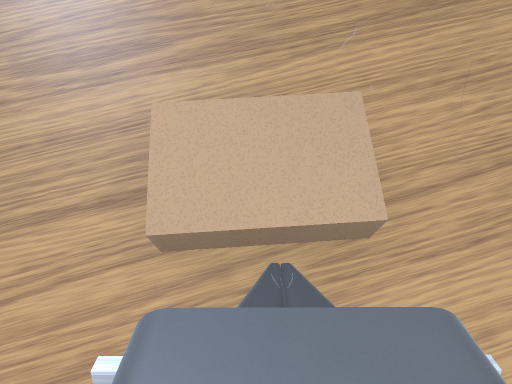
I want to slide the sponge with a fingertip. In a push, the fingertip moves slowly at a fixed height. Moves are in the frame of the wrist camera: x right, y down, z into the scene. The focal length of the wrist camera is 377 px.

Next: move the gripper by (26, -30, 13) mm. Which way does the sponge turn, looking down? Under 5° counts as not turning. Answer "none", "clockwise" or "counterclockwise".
counterclockwise

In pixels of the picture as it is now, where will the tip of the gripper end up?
(337, 193)

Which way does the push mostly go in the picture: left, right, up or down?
up

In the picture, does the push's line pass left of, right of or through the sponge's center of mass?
Right of it

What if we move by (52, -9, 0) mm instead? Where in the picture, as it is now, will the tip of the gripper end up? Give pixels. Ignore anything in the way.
(409, 246)
